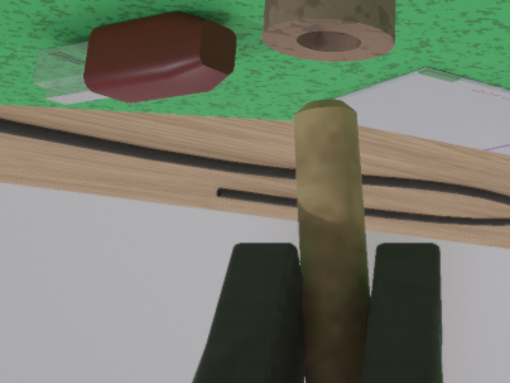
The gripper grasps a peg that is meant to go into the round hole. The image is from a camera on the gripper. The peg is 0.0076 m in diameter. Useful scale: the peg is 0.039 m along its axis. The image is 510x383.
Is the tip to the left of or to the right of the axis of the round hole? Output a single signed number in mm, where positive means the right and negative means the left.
-0.1

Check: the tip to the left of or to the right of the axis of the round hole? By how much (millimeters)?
Left, 0.1 mm

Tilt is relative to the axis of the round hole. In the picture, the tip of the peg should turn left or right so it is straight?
right

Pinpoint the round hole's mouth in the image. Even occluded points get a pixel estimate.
(329, 41)

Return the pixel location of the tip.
(324, 105)

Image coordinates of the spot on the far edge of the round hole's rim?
(328, 51)

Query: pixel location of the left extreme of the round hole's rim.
(296, 40)

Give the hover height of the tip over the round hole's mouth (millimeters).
8.1 mm

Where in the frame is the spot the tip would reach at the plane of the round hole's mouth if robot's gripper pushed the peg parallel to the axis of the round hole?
(328, 41)

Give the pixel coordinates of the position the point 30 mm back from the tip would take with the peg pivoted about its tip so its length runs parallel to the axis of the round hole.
(309, 372)

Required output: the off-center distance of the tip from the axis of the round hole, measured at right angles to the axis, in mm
0.1 mm

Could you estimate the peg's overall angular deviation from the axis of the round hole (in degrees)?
7 degrees
